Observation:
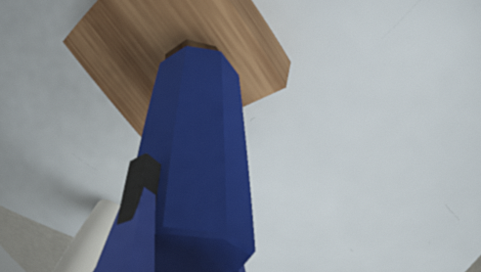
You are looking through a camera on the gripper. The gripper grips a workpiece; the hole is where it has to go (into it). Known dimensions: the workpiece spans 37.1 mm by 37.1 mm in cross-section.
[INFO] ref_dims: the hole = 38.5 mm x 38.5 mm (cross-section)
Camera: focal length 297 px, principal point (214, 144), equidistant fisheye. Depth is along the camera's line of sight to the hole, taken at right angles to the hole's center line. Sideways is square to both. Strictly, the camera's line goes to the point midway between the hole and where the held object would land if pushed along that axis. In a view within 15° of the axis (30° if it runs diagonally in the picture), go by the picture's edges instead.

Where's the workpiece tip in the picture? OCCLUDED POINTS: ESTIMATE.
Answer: (197, 80)

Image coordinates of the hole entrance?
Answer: (196, 75)

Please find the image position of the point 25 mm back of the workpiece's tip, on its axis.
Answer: (194, 115)

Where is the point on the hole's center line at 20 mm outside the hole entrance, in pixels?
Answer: (182, 92)

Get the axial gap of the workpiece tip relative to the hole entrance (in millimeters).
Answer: 16

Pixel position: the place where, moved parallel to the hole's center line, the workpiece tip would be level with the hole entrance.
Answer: (207, 66)

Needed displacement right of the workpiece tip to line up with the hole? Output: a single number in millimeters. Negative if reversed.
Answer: -2

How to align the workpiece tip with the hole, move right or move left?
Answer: Left

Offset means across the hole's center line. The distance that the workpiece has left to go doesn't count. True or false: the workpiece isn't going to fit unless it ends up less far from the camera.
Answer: False

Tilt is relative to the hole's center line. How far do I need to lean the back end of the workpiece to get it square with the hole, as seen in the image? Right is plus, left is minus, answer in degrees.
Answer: -18°

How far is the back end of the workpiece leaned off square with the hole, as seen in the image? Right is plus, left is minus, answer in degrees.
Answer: 18°
